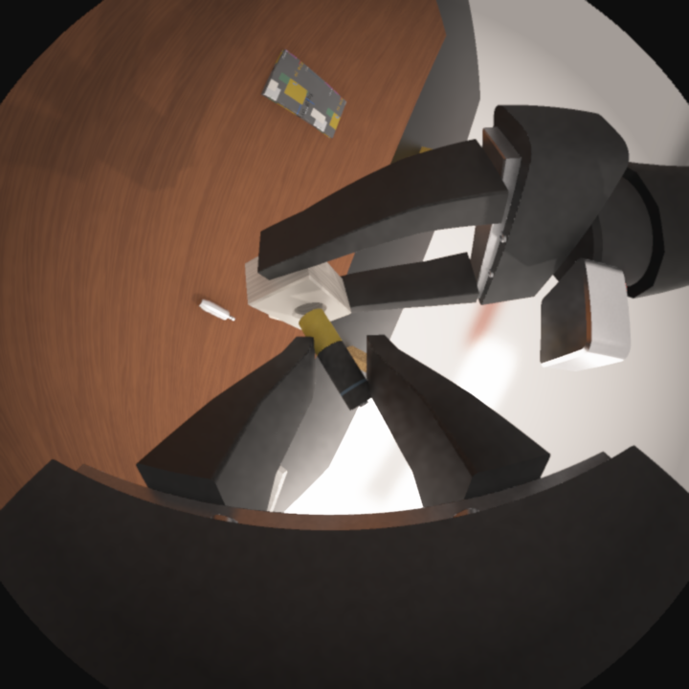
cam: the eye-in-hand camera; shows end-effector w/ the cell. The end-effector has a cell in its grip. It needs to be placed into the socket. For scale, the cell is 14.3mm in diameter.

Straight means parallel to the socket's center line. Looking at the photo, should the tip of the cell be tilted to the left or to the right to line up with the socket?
To the right.
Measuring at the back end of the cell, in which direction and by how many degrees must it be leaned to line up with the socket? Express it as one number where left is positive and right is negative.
+18°
